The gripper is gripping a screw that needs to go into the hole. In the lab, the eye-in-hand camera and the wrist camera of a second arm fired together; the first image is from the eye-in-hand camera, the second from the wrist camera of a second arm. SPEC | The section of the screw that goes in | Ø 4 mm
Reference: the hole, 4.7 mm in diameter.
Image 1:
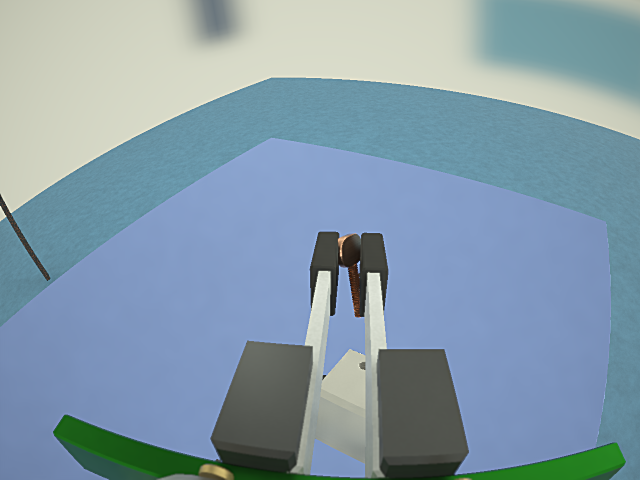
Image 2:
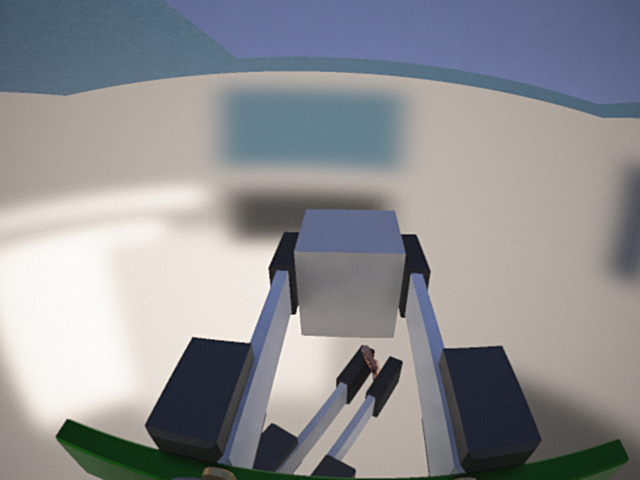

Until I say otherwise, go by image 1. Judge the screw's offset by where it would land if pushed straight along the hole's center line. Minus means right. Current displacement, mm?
3.6 mm
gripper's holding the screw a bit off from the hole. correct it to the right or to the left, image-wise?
to the right
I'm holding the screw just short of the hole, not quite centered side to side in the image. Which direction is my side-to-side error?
Leftward.
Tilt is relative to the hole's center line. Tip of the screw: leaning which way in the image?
Right
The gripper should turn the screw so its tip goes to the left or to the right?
So the tip goes to the left.
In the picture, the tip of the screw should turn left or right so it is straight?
left
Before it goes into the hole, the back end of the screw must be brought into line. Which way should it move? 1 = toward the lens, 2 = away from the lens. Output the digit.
1
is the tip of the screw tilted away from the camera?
no
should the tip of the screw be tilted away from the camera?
yes
